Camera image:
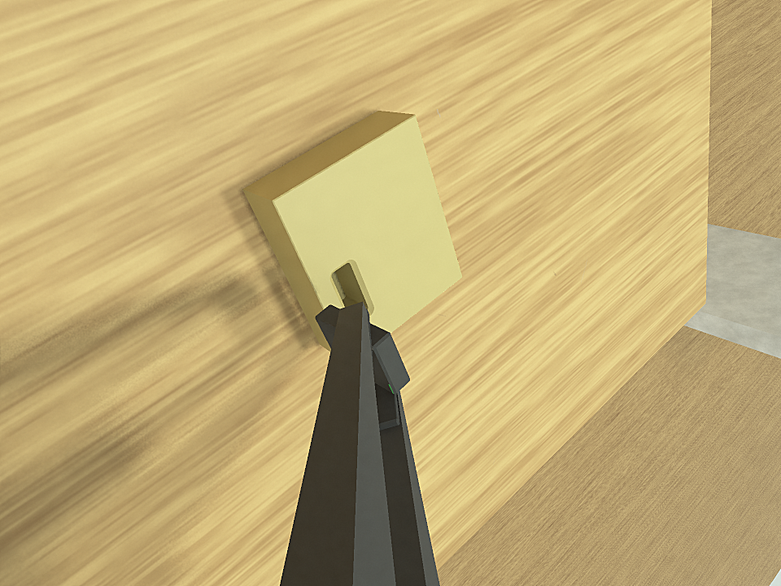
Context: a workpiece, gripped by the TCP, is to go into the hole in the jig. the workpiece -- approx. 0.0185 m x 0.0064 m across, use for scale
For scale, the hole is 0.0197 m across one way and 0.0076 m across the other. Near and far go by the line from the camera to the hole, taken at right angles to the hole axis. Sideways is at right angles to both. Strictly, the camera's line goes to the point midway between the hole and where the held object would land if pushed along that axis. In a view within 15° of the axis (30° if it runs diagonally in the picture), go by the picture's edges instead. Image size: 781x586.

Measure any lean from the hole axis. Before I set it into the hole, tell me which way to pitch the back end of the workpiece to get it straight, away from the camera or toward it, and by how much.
Toward the camera by 2°
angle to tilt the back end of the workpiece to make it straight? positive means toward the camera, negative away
+2°
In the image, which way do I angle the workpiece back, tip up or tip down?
Tip up
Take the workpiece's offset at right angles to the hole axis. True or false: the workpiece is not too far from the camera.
True
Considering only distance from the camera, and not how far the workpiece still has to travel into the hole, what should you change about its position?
Move it farther from the camera
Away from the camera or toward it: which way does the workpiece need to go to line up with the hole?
away
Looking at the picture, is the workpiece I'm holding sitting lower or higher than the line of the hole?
lower
